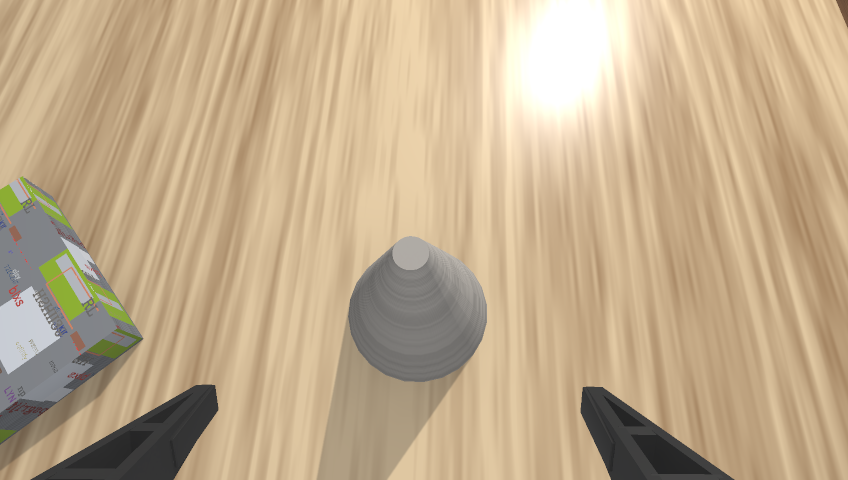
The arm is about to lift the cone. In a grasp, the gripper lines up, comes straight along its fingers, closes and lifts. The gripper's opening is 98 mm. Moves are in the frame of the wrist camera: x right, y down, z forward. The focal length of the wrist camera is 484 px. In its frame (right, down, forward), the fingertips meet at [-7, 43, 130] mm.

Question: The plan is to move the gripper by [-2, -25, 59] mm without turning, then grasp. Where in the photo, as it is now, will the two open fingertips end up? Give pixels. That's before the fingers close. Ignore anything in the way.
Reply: [276, 284] and [527, 284]

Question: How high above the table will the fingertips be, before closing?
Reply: 29 mm

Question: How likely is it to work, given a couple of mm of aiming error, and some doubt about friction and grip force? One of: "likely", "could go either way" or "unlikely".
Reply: likely

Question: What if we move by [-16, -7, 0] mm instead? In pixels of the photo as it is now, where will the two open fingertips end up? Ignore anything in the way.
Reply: [159, 370] and [522, 372]
